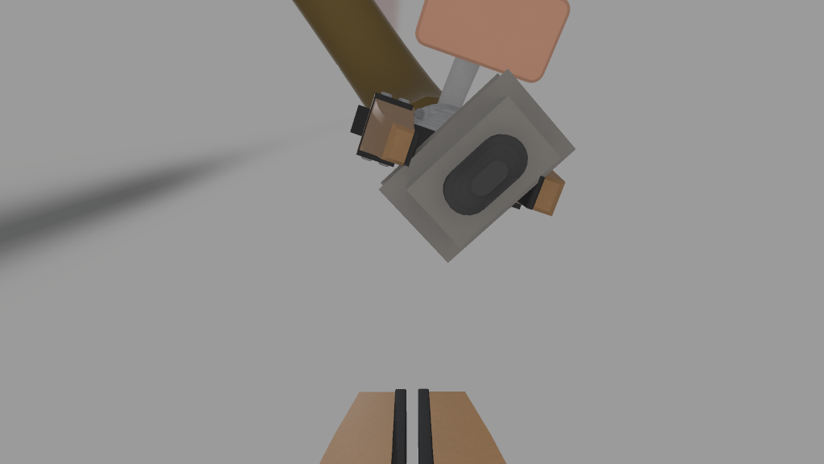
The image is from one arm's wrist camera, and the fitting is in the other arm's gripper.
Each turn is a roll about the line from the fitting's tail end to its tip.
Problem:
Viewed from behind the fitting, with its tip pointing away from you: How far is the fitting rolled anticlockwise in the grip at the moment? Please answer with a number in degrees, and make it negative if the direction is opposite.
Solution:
29
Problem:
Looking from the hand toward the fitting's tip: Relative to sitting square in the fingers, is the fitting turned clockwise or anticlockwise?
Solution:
Anticlockwise
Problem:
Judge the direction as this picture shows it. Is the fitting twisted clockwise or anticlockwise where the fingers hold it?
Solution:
Clockwise
